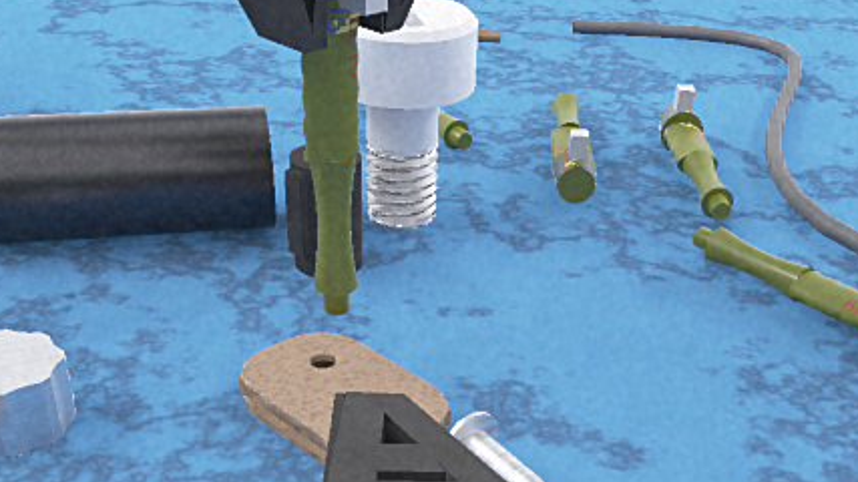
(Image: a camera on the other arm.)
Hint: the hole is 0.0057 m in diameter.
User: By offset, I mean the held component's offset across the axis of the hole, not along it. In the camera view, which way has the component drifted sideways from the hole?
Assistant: To the right

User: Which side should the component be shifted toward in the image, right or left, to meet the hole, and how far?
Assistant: Left, 3.2 mm
